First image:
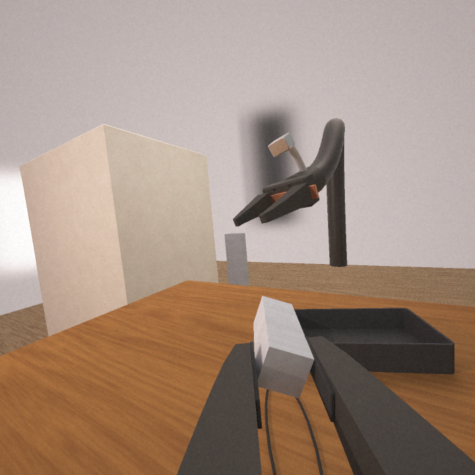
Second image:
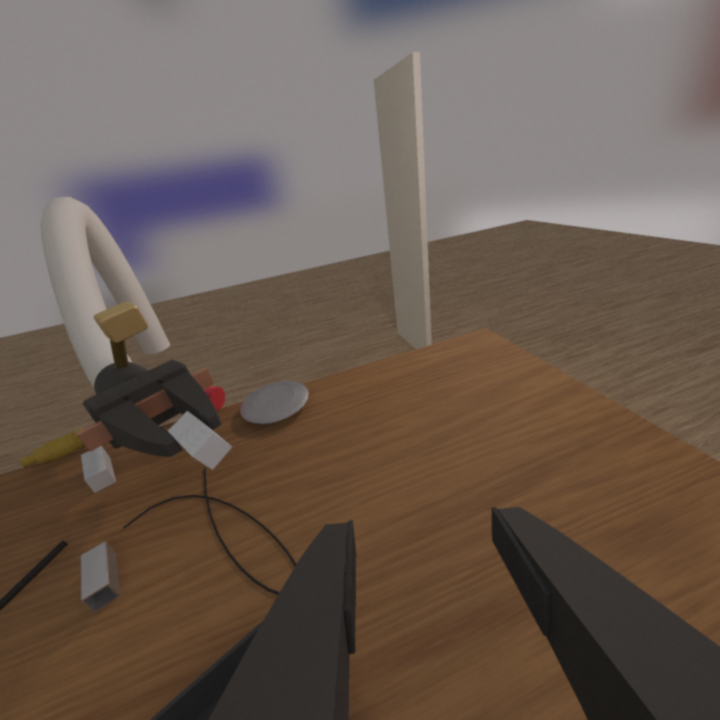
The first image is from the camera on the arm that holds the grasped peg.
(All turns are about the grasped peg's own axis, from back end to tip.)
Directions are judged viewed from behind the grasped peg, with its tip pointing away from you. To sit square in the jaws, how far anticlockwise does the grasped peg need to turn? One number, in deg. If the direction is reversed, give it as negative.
21
